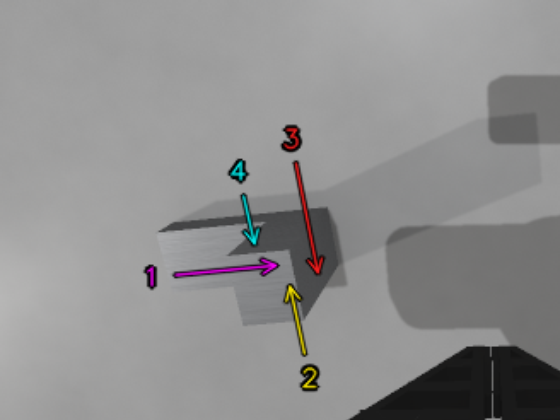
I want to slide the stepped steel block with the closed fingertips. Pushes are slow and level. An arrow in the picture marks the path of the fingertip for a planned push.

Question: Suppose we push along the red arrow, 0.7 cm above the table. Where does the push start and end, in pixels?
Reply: From (295, 162) to (317, 272)

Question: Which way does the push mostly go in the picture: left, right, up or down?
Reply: down

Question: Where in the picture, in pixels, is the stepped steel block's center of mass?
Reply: (265, 257)

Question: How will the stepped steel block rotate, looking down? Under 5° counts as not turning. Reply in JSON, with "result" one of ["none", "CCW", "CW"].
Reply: {"result": "CW"}
